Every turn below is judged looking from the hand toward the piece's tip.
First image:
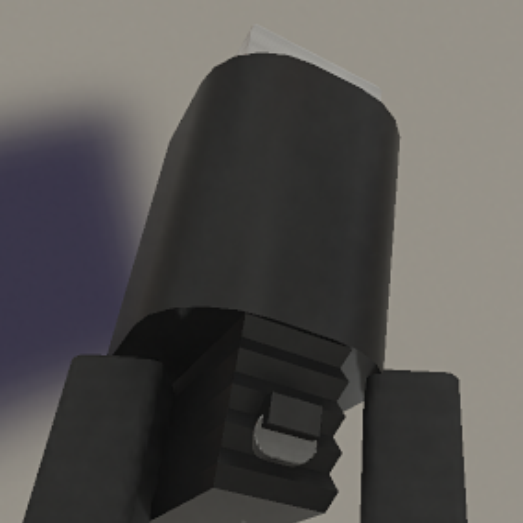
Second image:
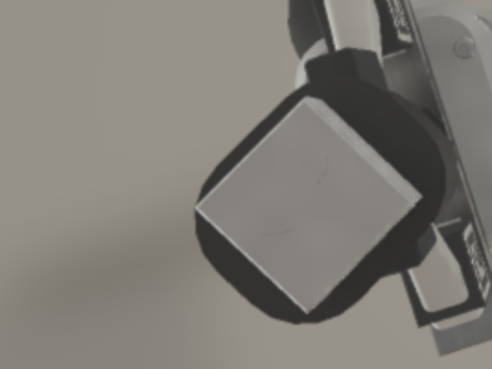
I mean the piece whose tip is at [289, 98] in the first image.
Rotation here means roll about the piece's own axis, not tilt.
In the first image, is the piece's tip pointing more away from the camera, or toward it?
away
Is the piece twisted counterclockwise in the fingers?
no
